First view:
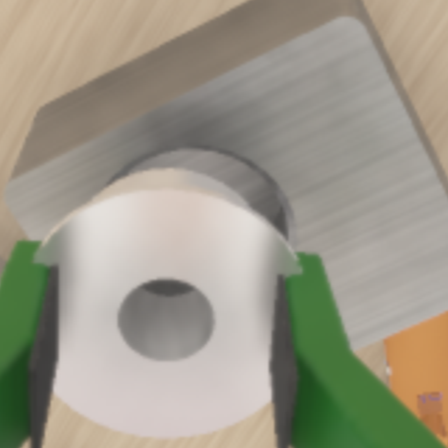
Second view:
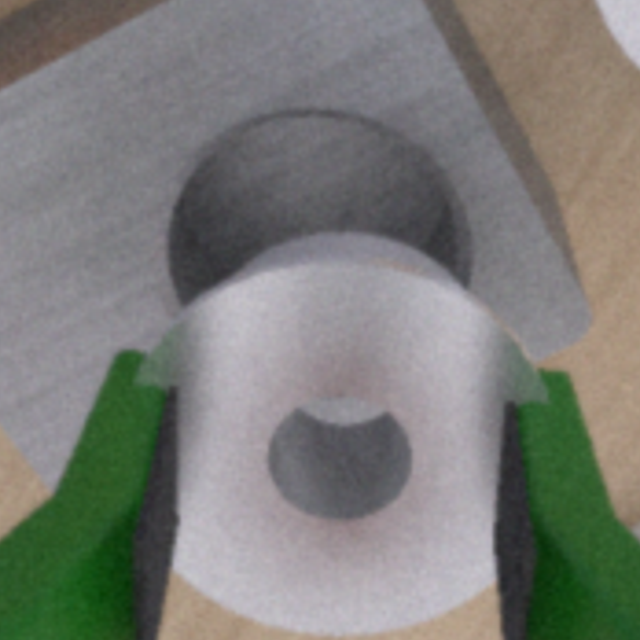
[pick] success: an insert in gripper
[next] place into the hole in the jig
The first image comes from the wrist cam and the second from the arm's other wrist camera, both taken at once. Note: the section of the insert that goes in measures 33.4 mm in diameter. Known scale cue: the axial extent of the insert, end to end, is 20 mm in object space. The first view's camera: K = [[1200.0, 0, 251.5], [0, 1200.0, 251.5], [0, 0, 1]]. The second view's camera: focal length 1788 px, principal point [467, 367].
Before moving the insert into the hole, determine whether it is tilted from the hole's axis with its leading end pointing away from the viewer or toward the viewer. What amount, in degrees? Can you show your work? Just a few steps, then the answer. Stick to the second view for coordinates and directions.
Leading end at [344, 366]
20 mm back along its center line: [340, 457]
If it were straight, that would be at [346, 458]
The difference has a component of 0.9 px toward the viewer
At about 8.22 px/mm, that's 0.9 / 8.22 = 0.1 mm
Its rear end leans asin(0.1 / 20) = 0° that way
Answer: 0°

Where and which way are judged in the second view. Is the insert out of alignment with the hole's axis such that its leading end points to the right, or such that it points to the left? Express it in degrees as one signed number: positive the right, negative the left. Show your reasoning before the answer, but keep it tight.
Leading end at [344, 366]
20 mm back along its center line: [340, 457]
If it were straight, that would be at [346, 458]
The difference has a component of 6.1 px to the left
At about 9.64 px/mm, that's 6.1 / 9.64 = 0.6 mm
Its rear end leans asin(0.6 / 20) = 2° that way, so its leading end points to the right
Answer: 2

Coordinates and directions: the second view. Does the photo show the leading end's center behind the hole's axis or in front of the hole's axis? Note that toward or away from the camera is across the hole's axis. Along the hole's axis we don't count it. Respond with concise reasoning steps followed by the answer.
The second view: leading end at [344, 366], hole at [313, 259]
The first view: leading end at [169, 258], hole at [193, 241]
Let g be the gap along the axis, d the offset away from the second view's camera, and s the offset to the right in the second view
s ≈ 3.5 mm
In the second view it looks 12.1 mm out along the axis: 0.42 g + 0.91 d - 0.02 s = 12.1
In the first view it looks 3.2 mm out along the axis: 0.46 g - 0.89 d + 0.05 s = 3.2
Solving: g = 17.1 mm, d = 5.5 mm
Answer: behind

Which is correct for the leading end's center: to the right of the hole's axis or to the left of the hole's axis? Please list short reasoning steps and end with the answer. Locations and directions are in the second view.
Leading end at [344, 366], hole at [313, 259]
Gap along the axis ≈ 17.1 mm
Pushed straight in, it lands at [342, 300]
Its miss has a component of 29.3 px to the right
Scale that way ≈ 8.26 px/mm
Offset = 29.3 / 8.26 = 3.5 mm
Answer: right

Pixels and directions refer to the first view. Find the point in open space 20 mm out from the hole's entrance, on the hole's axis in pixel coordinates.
[189, 295]

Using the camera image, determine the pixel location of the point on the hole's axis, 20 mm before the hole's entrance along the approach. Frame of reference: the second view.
[312, 336]

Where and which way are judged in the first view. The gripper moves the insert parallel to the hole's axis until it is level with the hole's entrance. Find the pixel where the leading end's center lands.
[174, 214]

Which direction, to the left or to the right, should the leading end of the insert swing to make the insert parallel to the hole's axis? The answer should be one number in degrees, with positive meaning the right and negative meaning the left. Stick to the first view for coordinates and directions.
2
